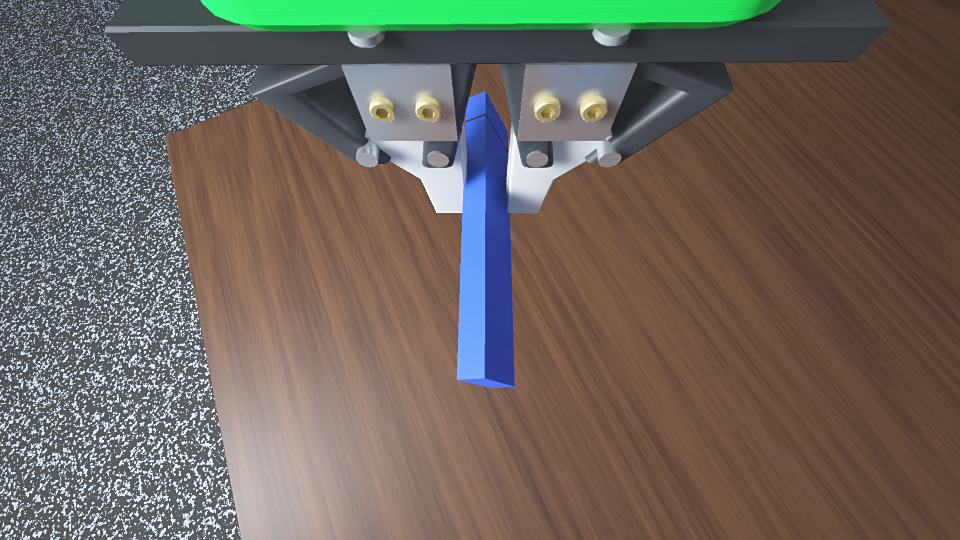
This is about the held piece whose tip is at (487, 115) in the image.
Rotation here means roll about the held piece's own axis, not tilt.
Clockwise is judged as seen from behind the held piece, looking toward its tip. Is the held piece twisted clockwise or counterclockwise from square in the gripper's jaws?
counterclockwise

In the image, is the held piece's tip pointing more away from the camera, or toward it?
away

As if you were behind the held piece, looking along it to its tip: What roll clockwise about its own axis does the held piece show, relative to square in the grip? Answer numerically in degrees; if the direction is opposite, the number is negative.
-25

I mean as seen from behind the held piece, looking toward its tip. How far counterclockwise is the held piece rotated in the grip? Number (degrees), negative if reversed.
+25

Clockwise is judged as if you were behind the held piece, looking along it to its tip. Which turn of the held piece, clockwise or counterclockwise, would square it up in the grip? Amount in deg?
clockwise, 25°
